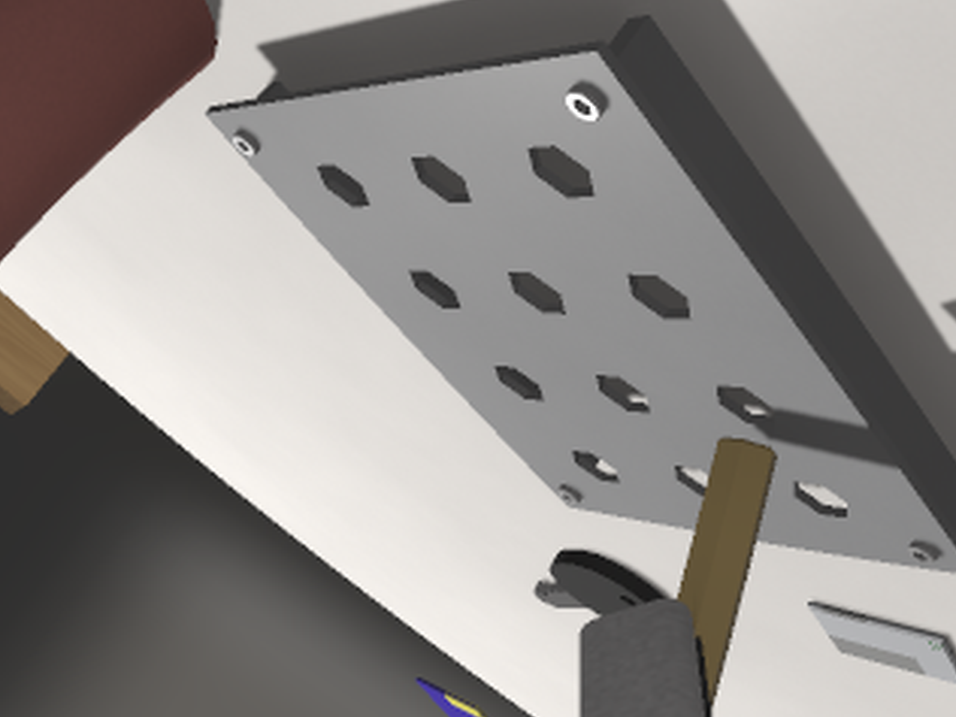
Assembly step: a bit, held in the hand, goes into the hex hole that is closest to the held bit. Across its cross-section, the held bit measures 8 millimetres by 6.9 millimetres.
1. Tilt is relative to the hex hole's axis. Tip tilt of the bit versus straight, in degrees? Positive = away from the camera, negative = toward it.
-16°
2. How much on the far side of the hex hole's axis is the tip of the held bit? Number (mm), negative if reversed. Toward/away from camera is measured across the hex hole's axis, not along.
3.0
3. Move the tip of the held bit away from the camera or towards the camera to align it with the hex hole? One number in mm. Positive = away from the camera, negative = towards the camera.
-3.0
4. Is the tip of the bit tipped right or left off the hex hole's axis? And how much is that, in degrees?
15° left
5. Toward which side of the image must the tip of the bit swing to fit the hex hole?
Right
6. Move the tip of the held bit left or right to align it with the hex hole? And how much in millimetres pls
2.7 mm left
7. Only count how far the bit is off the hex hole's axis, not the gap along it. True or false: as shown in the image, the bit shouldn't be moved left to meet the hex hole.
False
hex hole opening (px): (745, 405)
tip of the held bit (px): (749, 444)
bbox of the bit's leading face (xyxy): [723, 437, 774, 451]
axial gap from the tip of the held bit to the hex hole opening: 2.9 mm
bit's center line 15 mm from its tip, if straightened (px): (691, 545)
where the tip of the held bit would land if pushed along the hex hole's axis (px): (759, 425)
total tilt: 22°
